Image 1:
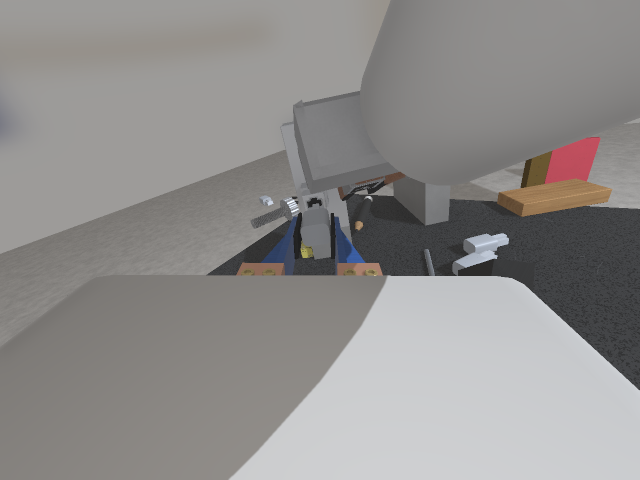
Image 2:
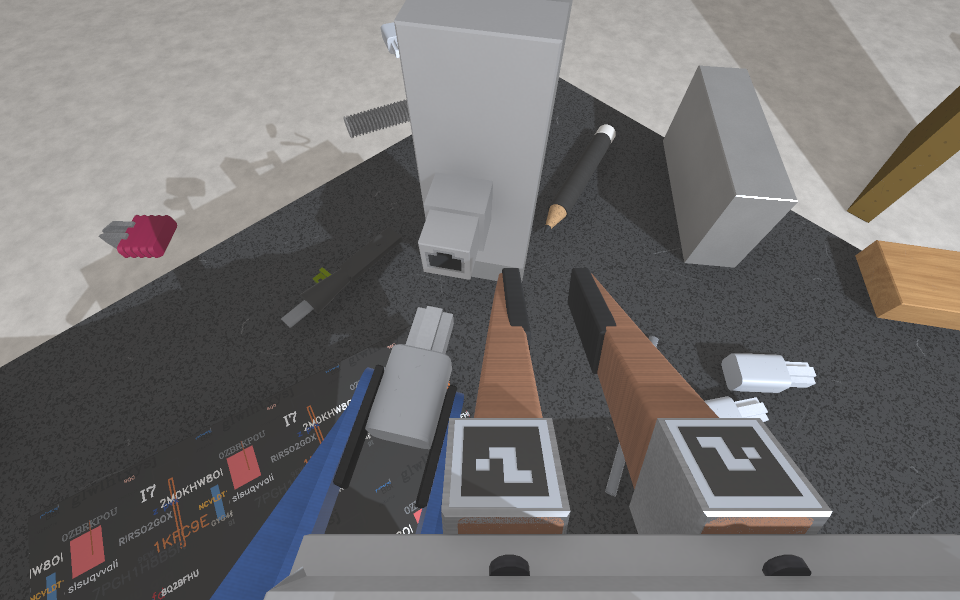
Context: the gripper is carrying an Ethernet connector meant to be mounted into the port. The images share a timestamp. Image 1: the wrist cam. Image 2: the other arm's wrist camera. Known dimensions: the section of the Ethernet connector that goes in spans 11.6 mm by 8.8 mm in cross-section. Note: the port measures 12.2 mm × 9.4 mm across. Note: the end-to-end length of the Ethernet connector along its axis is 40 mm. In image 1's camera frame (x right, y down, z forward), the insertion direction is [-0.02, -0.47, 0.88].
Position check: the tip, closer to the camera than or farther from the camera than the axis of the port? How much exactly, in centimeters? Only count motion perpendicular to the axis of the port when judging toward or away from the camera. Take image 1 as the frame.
0.43 cm closer
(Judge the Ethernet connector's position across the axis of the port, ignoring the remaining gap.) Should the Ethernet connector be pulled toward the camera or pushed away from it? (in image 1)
pushed
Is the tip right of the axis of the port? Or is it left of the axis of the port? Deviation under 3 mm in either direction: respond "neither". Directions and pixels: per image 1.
neither
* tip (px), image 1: [317, 210]
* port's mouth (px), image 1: [314, 204]
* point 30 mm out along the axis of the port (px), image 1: [313, 218]
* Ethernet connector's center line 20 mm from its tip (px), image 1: [316, 221]
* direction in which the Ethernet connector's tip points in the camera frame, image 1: [-0.01, -0.47, 0.88]
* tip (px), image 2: [436, 314]
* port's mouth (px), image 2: [445, 262]
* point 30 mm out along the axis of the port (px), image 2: [423, 336]
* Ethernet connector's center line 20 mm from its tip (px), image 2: [419, 371]
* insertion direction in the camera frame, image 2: [0.20, -0.85, 0.49]
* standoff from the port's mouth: 2.33 cm
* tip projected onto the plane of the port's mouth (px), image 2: [452, 258]
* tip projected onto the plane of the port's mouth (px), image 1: [317, 199]
